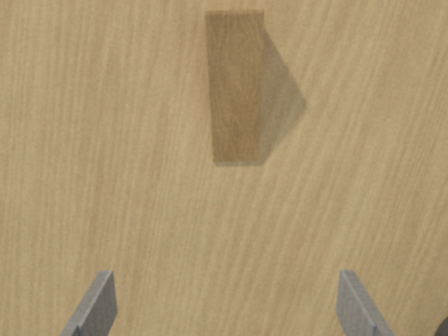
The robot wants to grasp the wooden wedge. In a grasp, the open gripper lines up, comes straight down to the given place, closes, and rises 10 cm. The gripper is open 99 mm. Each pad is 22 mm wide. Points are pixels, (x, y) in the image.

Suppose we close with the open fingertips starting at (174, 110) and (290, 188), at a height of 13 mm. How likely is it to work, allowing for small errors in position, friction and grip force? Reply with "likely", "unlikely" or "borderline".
unlikely
